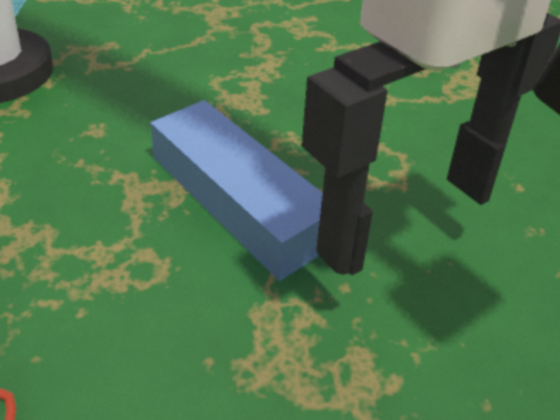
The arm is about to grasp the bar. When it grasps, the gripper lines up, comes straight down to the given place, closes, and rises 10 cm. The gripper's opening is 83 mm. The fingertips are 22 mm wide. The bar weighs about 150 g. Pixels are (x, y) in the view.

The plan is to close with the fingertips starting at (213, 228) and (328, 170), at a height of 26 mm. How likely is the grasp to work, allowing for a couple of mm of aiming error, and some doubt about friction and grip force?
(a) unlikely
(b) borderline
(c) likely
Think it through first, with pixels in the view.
Way in: clear.
The fingers overlap it by 4 mm from their tips.
Width at the pads: 43 mm
Once gripped, the pads press on it head-on.
Weight: about 150 g
Center of mass: (237, 179), 34 mm horizontally from the middle of where it's gripped
The pads can hold that.
Answer: c
